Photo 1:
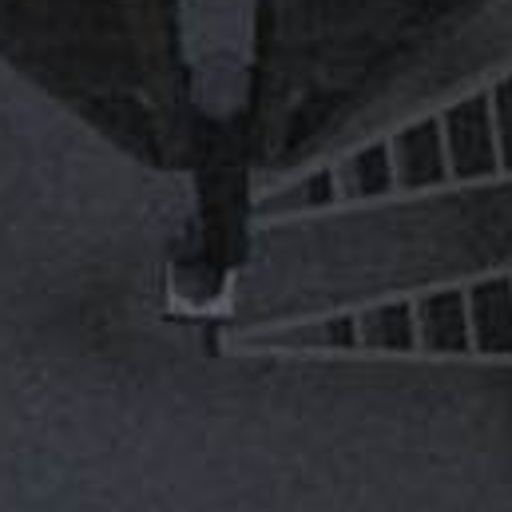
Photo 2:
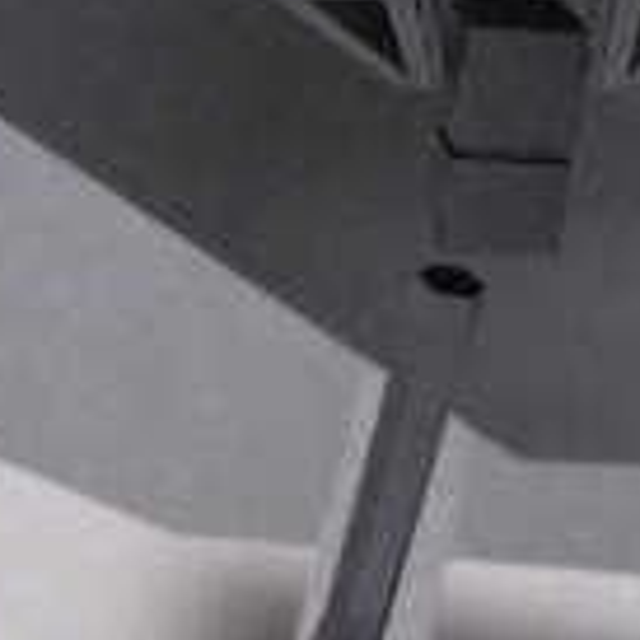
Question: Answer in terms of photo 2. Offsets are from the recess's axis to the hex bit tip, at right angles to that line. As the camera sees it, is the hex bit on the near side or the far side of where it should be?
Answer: the near side

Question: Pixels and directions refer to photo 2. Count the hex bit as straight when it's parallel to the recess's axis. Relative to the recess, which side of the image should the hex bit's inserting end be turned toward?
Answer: Left

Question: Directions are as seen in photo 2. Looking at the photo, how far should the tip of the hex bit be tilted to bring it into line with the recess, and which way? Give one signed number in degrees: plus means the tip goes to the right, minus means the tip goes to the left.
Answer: -8.0°

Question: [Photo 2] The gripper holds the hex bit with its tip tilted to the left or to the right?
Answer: The tip is tilted to the right.

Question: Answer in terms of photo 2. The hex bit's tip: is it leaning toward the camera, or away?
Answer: toward

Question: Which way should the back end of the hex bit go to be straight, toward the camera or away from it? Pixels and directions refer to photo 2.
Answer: Toward the camera, by 2.2°.

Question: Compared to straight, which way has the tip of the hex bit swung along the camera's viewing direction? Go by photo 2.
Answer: Toward the camera

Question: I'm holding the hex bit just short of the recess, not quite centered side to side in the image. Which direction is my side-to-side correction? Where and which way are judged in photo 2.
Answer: Rightward.

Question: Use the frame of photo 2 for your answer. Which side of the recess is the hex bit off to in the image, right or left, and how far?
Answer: Left, 3.1 mm

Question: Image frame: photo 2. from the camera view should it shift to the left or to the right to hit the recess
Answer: to the right
